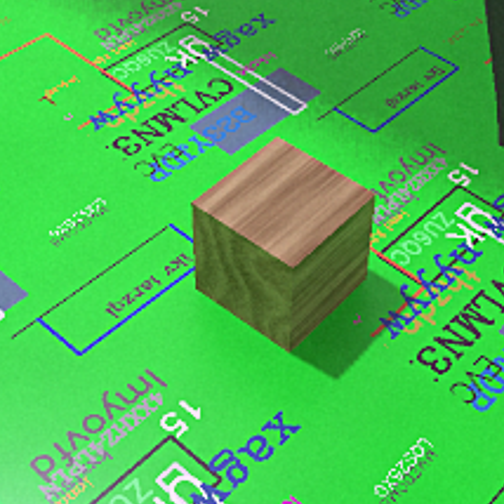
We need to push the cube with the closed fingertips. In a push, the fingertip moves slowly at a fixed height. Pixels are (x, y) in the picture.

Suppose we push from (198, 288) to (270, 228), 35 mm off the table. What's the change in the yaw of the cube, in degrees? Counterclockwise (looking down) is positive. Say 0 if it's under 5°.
0
